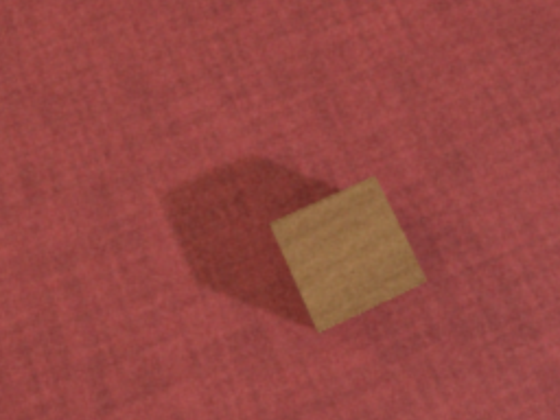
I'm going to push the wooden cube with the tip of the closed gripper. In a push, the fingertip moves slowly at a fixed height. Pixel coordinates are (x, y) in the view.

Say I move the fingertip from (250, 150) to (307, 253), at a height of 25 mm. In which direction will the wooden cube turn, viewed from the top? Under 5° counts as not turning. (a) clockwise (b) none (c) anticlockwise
c
